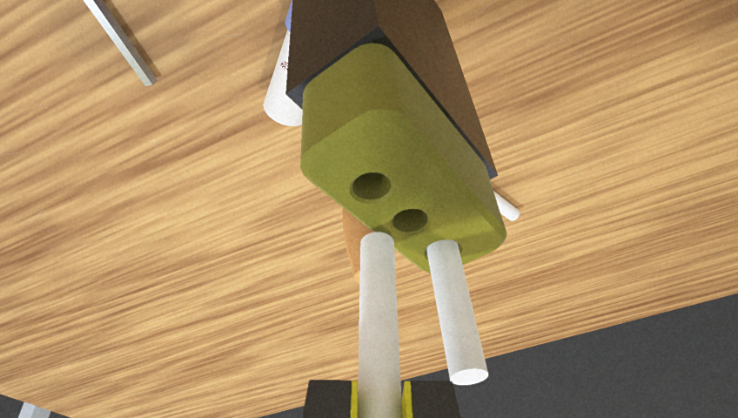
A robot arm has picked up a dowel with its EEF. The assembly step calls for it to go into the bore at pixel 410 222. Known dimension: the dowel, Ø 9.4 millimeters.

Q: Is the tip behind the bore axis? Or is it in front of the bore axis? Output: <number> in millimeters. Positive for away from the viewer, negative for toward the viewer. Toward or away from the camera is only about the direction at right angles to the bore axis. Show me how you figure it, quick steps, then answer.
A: Tip at (377, 243), bore at (410, 222)
Gap along the axis ≈ 2.1 mm
Pushed straight in, it lands at (376, 237)
Its miss has a component of 10.5 px away from the viewer
Scale that way ≈ 2.27 px/mm
Offset = 10.5 / 2.27 = 4.6 mm
Answer: +4.6

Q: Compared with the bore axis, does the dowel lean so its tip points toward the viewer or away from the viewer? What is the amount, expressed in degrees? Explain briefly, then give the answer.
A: If it were straight, the dowel would be seen about 52° from end-on
It's seen about 48° from end-on
Its rear end leans 52 - 48 = 4° toward the viewer, so its tip points away from the viewer
Answer: away, 4°

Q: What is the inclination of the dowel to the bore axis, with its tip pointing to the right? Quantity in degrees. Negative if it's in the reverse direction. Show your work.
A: Tip at (377, 243)
30 mm back along its center line: (378, 338)
If it were straight, that would be at (387, 343)
The difference has a component of 7.4 px to the left
At about 4.22 px/mm, that's 7.4 / 4.22 = 1.8 mm
Its rear end leans asin(1.8 / 30) = 3° that way, so its tip points to the right
Answer: +3

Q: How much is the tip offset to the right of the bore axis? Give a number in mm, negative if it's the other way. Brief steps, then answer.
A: Tip at (377, 243), bore at (410, 222)
Gap along the axis ≈ 2.1 mm
Pushed straight in, it lands at (376, 237)
Its miss has a component of 35.3 px to the left
Scale that way ≈ 3.61 px/mm
Offset = 35.3 / 3.61 = 9.8 mm
Answer: -9.8

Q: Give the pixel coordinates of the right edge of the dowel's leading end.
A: (394, 242)

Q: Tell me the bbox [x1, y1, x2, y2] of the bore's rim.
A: [392, 210, 428, 234]

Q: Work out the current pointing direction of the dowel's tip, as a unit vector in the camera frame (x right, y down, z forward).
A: [0.00, -0.69, 0.72]

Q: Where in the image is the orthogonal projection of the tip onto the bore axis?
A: (411, 228)

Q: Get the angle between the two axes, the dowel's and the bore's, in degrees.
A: 6°
